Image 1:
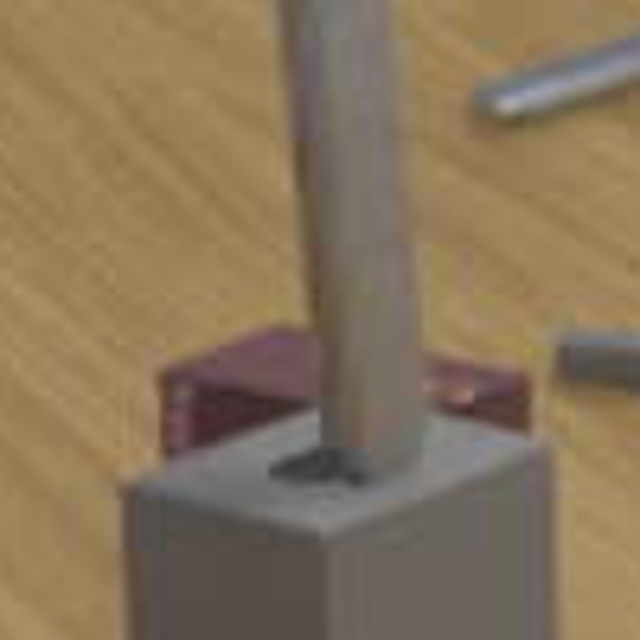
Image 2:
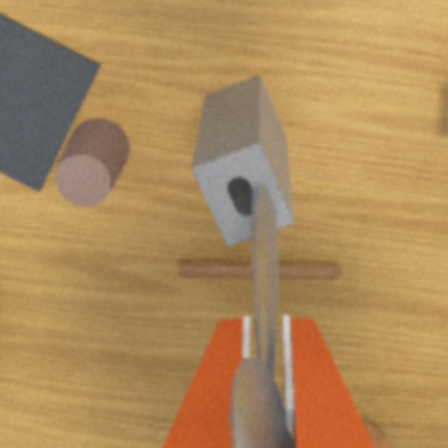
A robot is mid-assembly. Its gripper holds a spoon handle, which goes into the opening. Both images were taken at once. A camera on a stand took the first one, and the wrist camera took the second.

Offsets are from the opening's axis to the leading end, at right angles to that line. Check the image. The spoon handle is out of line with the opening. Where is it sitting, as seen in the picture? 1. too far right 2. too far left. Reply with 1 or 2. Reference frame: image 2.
1
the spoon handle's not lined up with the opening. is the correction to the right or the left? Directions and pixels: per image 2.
to the left
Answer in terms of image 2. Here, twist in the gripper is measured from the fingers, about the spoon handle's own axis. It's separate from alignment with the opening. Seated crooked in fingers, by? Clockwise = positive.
-21°
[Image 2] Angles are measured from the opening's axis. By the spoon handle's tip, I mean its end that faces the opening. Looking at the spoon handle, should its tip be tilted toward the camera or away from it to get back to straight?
away
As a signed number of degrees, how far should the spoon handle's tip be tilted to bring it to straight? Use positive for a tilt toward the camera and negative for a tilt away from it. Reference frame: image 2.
-4°
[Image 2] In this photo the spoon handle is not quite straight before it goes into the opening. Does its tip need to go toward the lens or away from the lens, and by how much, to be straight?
Away from the lens, 4°
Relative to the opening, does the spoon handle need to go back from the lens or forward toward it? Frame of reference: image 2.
Back from the lens, 0.8 mm.
